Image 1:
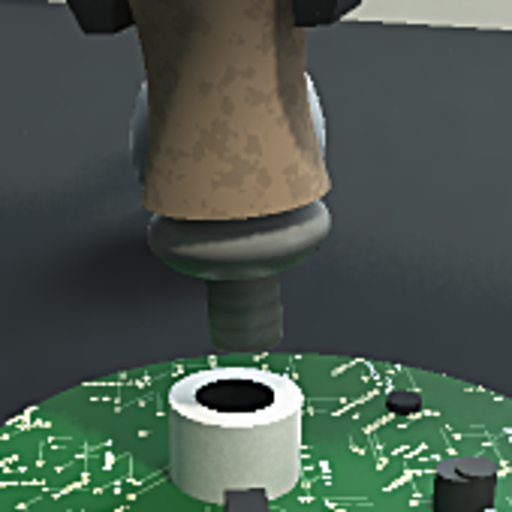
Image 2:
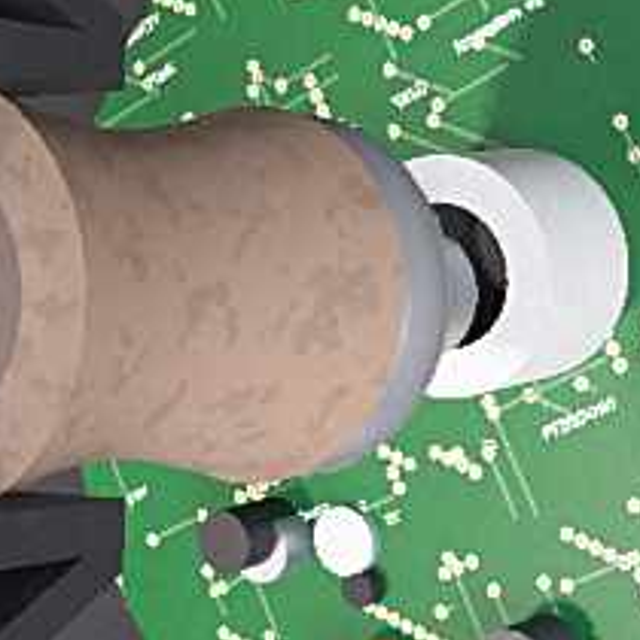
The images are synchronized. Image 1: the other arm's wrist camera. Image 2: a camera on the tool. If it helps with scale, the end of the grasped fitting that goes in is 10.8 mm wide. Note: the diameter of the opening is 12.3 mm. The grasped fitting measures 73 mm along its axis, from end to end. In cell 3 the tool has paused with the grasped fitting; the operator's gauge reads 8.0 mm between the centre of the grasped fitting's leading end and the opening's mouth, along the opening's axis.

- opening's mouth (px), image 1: [235, 395]
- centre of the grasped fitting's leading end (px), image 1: [246, 340]
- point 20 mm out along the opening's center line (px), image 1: [237, 270]
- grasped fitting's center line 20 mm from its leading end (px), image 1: [236, 210]
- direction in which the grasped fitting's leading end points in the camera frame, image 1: [0.10, 0.89, 0.45]
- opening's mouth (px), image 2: [442, 276]
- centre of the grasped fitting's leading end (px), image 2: [420, 294]
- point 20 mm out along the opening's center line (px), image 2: [301, 299]
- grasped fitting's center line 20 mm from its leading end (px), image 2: [268, 294]
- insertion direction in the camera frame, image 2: [0.61, -0.09, 0.79]
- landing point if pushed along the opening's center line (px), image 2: [473, 285]
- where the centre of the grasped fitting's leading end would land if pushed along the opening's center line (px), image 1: [246, 388]
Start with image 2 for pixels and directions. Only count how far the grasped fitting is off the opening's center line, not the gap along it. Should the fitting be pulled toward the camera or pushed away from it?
pushed
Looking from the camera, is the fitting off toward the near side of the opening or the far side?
Near side
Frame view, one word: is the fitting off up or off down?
down
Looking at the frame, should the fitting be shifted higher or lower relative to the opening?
Higher
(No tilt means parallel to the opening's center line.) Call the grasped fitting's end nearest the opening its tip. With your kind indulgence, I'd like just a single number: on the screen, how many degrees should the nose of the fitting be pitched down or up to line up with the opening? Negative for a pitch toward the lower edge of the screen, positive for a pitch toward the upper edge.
+5.2°
